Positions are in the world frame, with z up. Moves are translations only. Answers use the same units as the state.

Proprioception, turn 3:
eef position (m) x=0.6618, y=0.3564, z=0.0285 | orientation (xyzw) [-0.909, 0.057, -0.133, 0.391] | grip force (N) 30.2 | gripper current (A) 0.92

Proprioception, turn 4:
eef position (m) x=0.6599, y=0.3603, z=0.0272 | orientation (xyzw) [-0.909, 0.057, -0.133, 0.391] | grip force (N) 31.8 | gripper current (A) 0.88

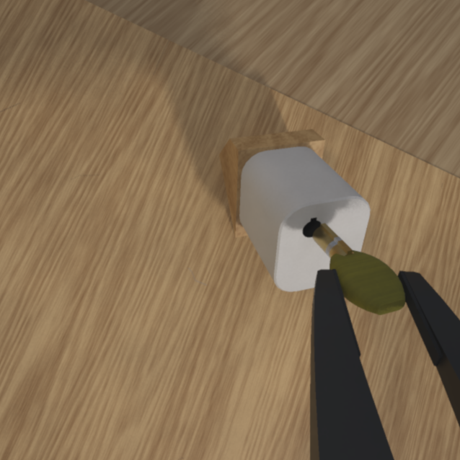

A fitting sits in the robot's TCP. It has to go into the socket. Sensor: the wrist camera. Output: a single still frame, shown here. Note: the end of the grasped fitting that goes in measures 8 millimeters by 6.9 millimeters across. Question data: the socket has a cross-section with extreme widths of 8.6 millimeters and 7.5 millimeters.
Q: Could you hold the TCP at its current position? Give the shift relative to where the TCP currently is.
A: x=0.0000, y=0.0000, z=0.0000
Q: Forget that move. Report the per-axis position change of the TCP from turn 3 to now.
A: x=-0.0019, y=0.0039, z=-0.0013
